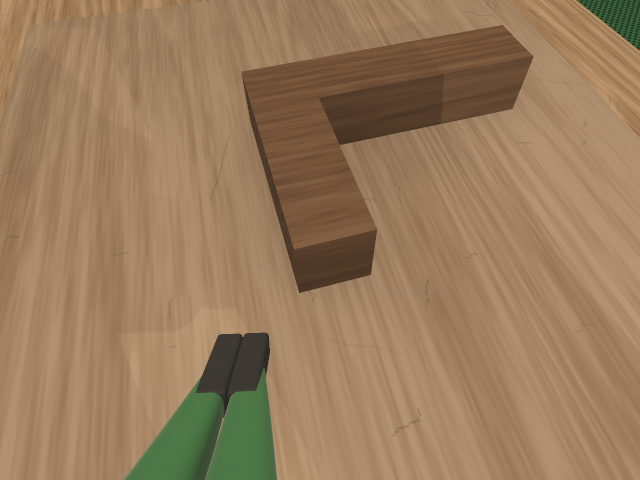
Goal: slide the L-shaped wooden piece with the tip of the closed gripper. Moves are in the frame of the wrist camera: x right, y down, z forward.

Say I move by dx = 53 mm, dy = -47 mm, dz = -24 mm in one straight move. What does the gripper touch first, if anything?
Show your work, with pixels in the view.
Path of the gripper's tip: (244, 343) to (457, 162)
Height above the table: 15 mm to 61 mm
Nothing is in the way.
Answer: Nothing
